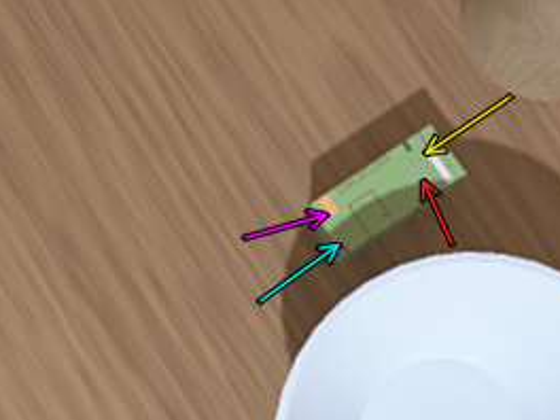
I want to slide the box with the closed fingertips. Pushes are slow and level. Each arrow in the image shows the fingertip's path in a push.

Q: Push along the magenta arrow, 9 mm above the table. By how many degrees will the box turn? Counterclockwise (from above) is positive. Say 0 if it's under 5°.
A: 0
